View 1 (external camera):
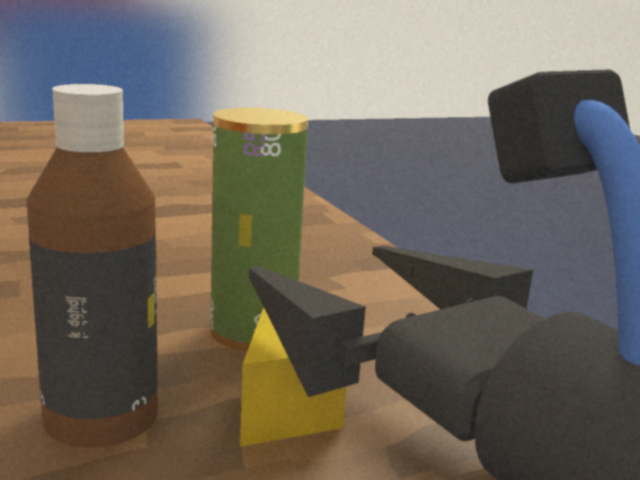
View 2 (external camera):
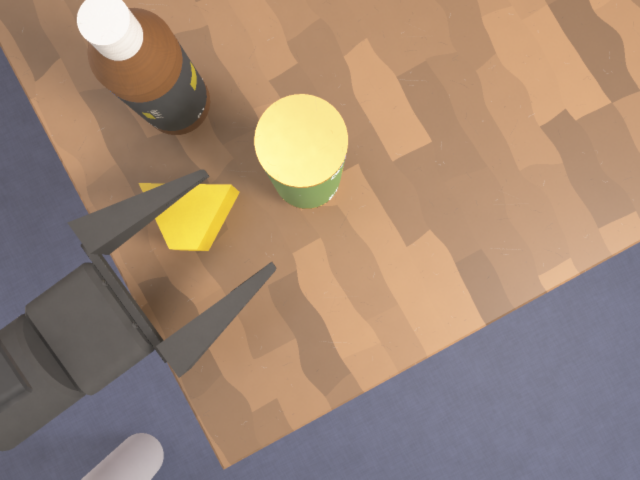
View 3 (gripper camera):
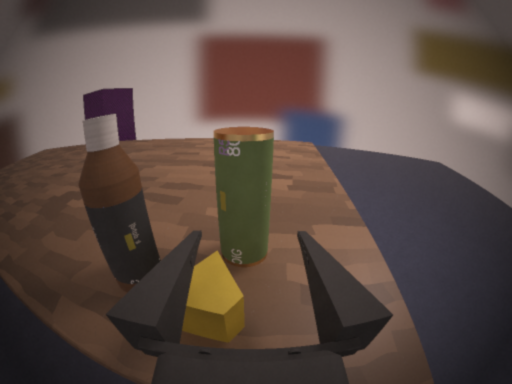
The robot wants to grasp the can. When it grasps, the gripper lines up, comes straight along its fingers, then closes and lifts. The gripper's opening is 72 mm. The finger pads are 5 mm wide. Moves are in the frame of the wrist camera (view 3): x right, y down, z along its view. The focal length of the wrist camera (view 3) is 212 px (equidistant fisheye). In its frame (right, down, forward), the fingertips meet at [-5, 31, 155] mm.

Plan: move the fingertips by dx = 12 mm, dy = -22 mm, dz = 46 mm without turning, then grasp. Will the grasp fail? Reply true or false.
true

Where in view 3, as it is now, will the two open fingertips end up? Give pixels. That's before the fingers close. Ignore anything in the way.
[225, 201] and [300, 201]

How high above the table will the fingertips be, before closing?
68 mm
